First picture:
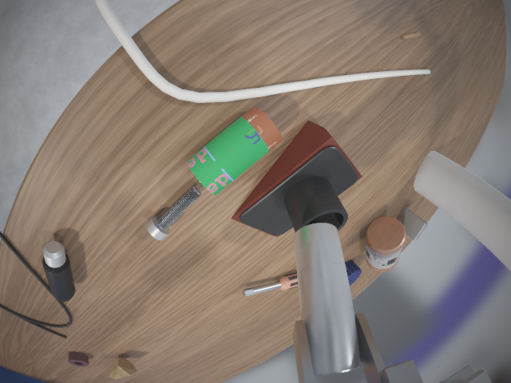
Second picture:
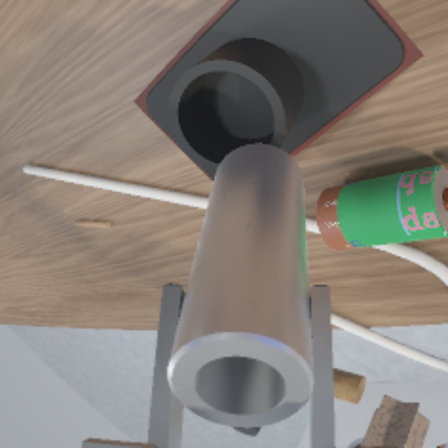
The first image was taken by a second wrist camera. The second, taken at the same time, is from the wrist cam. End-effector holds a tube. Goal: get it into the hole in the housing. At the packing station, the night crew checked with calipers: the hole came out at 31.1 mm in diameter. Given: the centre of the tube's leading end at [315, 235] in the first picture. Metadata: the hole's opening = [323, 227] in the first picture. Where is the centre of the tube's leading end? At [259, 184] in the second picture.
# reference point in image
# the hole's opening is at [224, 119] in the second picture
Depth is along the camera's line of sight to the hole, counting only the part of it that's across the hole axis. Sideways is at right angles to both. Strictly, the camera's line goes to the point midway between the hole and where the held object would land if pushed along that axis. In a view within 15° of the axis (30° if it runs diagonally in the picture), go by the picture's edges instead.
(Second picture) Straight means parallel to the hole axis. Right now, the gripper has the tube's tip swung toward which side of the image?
Left

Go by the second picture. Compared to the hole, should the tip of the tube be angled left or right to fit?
Right.

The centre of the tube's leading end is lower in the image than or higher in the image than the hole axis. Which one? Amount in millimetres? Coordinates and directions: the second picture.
lower, 14.2 mm

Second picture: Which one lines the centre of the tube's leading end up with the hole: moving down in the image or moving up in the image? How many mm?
up, 14.2 mm
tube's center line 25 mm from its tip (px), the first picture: [322, 275]
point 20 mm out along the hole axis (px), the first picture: [334, 252]
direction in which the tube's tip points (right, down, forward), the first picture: [0.00, -0.74, 0.68]
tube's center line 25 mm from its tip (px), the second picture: [254, 231]
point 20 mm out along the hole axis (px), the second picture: [201, 146]
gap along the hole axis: 12.4 mm
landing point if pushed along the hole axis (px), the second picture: [269, 165]
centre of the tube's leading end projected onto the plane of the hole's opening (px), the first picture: [308, 218]
